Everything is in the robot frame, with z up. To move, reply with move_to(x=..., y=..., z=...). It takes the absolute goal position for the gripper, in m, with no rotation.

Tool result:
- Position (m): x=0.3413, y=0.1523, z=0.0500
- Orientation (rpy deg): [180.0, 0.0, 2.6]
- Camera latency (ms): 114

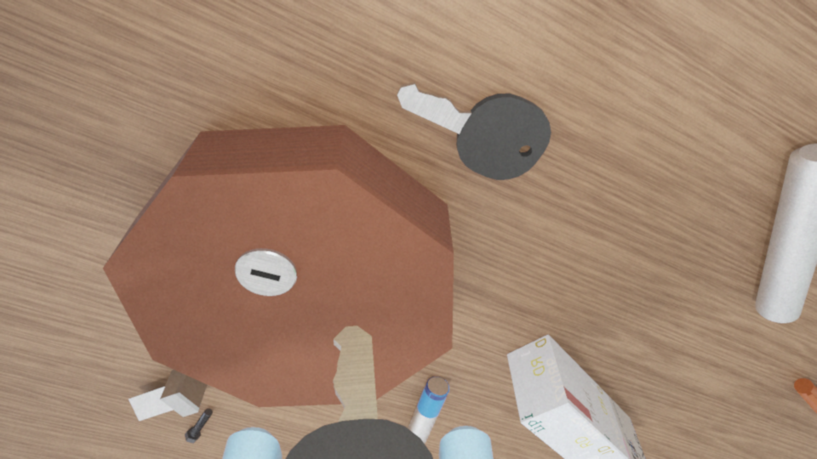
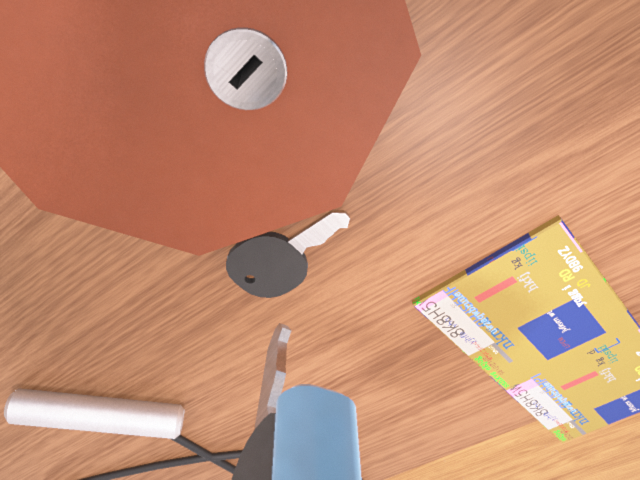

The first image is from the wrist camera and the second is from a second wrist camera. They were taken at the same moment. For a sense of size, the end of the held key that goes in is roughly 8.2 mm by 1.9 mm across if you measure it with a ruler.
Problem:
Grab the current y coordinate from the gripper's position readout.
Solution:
0.1523 m
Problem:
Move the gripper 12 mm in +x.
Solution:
move_to(x=0.3533, y=0.1523, z=0.0500)
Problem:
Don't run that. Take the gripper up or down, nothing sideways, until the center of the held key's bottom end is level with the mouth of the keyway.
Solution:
move_to(x=0.3413, y=0.1523, z=0.0081)
